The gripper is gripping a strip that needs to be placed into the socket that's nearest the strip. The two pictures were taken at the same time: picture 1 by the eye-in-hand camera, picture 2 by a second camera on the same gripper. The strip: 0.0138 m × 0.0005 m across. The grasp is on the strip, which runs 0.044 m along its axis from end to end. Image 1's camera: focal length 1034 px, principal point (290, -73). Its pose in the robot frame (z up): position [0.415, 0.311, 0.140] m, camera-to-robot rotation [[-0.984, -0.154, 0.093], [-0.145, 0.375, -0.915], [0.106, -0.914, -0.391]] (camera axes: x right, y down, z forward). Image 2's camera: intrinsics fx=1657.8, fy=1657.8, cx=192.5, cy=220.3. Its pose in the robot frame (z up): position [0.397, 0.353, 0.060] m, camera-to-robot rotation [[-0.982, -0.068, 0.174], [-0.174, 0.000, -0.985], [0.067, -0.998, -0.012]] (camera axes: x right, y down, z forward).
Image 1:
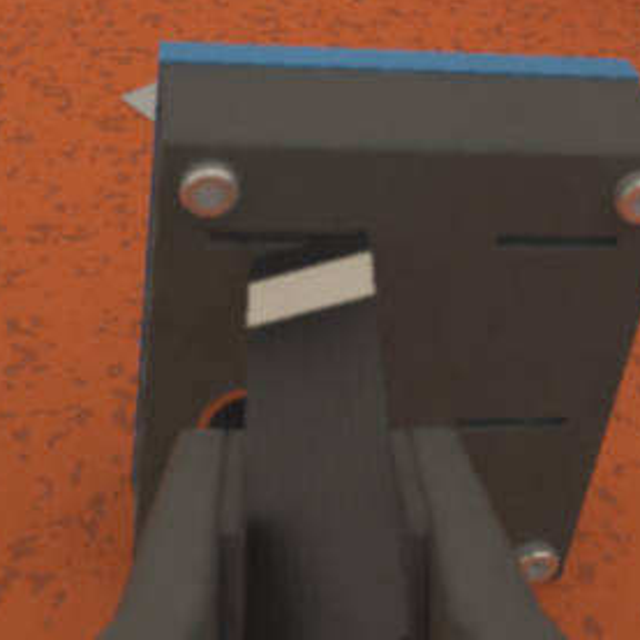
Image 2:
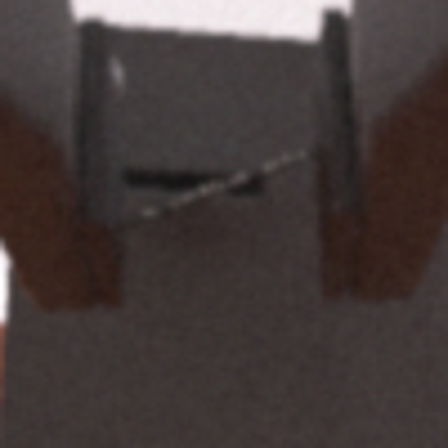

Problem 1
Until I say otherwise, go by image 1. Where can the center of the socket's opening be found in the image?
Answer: (274, 239)

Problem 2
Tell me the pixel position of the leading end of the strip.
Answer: (308, 245)

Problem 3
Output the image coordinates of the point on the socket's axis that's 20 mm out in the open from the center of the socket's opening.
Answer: (294, 380)

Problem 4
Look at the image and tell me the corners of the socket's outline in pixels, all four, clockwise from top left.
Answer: (209, 233), (340, 234), (338, 245), (208, 244)

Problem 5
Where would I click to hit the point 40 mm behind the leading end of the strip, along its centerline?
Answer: (320, 597)

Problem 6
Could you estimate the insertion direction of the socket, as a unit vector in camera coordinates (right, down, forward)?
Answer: [-0.11, -0.40, 0.91]

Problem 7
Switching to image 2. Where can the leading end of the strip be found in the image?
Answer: (220, 187)

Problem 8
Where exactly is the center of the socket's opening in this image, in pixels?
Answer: (174, 182)

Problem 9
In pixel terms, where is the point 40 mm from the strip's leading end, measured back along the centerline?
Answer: (218, 190)

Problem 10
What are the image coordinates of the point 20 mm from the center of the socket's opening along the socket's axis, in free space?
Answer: (193, 181)

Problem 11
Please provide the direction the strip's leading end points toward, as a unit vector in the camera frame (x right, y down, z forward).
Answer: [0.02, -0.03, 1.00]

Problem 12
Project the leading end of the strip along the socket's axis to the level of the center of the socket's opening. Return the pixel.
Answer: (219, 187)

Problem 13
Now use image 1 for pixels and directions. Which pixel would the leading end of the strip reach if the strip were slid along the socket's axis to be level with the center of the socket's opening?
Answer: (308, 240)

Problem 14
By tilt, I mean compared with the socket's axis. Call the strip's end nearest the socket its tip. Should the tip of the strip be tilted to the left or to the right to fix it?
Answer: The tip should be tilted to the left.

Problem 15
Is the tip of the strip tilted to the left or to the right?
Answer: The tip is tilted to the right.

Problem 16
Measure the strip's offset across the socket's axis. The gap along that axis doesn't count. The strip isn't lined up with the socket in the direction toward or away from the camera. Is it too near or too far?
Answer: Too far

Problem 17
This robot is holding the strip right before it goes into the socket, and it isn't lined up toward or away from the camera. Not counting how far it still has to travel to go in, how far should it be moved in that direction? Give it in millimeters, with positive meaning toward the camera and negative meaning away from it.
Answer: +1.0 mm

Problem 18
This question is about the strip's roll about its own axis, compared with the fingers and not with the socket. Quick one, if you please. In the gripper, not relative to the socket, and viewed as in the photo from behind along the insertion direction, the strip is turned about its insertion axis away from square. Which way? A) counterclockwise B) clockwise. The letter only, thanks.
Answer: A

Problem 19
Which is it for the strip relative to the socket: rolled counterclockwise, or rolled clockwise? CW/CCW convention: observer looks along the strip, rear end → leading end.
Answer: counterclockwise

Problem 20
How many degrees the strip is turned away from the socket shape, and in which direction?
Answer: 25° counterclockwise

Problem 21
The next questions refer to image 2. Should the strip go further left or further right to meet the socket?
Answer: left

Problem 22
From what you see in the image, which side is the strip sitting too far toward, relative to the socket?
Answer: The right
